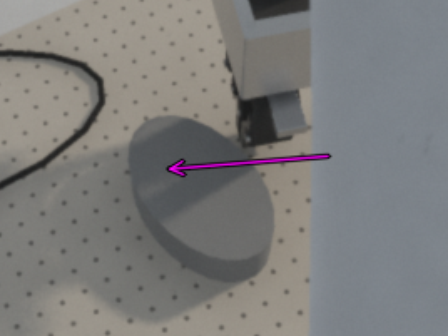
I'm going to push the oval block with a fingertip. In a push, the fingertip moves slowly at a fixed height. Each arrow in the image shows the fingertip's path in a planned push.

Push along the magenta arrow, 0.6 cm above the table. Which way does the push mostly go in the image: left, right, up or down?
left

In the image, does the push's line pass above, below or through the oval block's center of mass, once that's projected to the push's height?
Above it

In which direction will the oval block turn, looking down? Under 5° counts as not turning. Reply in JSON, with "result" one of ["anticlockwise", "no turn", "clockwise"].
{"result": "anticlockwise"}
